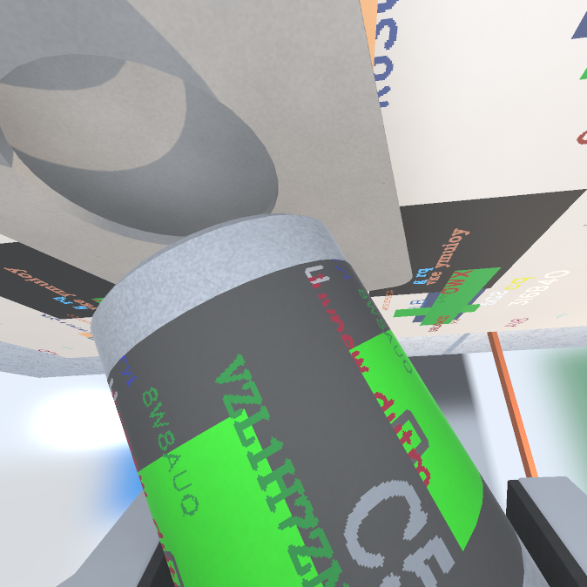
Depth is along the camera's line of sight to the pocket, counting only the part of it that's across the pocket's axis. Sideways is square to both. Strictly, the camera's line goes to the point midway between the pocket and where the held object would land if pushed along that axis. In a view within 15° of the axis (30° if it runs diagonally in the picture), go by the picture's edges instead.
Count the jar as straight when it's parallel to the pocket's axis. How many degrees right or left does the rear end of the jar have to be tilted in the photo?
27.0° left.
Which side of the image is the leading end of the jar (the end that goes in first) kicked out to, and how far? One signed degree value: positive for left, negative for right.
27.0°
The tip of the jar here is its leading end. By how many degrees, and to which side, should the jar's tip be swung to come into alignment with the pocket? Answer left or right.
27.0 degrees, right
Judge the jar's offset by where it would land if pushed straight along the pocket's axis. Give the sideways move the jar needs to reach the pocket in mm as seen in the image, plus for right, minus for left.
-17.2 mm
